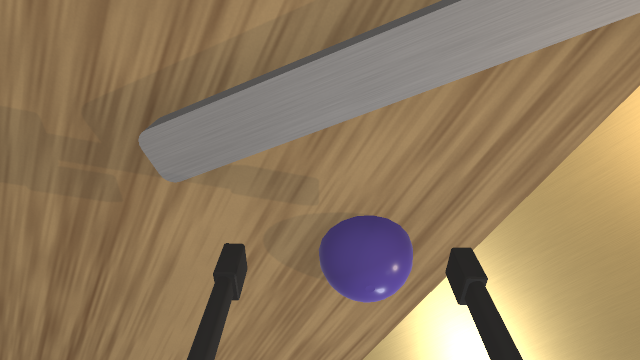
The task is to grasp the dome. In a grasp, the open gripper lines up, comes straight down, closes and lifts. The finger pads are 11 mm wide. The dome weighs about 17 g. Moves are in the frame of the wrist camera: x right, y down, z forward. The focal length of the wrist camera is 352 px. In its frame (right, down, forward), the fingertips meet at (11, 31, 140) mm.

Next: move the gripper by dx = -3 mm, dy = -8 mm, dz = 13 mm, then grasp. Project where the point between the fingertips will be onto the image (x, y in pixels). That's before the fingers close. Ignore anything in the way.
(338, 233)

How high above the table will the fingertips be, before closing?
16 mm

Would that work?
No.

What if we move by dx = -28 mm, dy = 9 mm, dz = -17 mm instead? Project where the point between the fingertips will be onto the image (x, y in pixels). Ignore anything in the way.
(271, 295)

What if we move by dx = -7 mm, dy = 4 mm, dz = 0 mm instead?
(329, 267)
